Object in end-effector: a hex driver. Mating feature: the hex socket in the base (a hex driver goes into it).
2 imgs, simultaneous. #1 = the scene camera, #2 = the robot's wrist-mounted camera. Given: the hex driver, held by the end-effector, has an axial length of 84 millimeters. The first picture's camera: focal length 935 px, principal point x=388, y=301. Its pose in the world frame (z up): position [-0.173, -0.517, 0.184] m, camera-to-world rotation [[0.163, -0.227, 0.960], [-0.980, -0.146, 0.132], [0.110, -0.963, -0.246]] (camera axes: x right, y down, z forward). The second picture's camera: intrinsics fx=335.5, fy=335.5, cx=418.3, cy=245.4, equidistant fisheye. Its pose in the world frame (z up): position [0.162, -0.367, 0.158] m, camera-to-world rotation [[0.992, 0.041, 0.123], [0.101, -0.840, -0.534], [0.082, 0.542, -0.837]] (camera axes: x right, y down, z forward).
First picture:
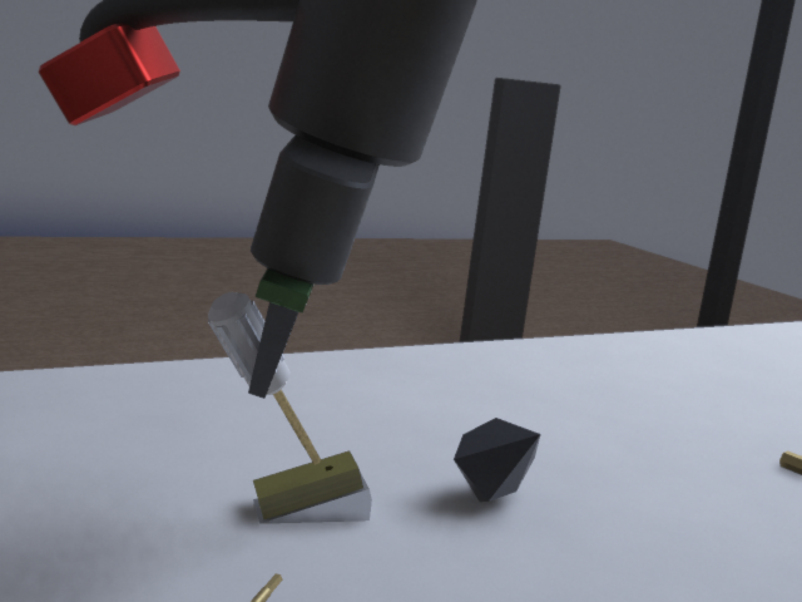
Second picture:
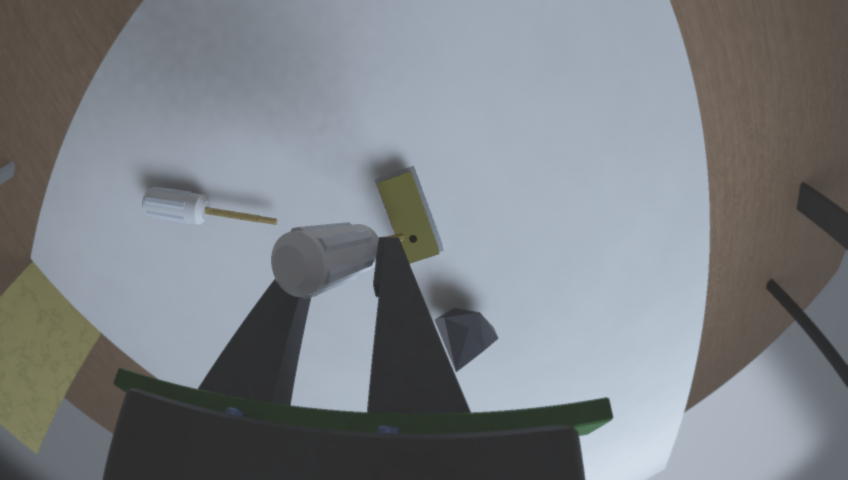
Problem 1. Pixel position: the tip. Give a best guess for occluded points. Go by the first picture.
x=317, y=461

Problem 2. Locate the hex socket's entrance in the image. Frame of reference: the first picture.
x=328, y=468

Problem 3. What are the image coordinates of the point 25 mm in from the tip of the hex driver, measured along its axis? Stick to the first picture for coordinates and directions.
x=292, y=417

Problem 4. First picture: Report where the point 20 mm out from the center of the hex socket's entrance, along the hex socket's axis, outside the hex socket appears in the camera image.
x=317, y=425

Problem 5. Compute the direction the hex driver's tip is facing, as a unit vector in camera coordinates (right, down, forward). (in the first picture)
[0.36, 0.78, 0.52]

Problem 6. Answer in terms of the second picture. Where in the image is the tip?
x=401, y=237

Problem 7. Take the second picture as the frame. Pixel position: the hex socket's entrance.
x=413, y=238

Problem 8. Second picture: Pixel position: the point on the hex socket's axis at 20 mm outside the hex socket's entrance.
x=411, y=250

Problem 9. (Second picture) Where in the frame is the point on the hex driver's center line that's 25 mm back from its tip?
x=381, y=242

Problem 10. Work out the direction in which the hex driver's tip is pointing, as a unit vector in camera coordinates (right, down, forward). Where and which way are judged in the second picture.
[0.27, -0.11, 0.96]

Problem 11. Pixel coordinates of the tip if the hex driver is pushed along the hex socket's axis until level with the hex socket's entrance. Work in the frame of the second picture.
x=402, y=233

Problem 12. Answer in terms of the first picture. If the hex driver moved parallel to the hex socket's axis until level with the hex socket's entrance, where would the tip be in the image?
x=320, y=475

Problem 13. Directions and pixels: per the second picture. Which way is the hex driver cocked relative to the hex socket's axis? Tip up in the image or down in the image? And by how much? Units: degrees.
9 deg down

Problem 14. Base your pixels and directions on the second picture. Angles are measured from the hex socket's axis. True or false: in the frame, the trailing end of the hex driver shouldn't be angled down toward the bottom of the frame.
False

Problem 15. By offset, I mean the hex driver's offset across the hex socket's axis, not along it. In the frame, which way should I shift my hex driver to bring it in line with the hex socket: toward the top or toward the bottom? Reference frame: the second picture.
bottom

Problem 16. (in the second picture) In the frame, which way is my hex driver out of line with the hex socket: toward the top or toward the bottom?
top

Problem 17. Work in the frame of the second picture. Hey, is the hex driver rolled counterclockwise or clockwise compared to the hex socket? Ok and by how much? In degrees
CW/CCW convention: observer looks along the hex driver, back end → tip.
Can't tell exactly from this view: probably between 29 deg clockwise and 1 deg counterclockwise. I'd look again from closer, or from another side.

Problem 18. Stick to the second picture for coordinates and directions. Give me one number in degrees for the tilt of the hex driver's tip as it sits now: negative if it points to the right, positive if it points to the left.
-14°

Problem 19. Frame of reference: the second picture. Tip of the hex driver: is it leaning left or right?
Right.
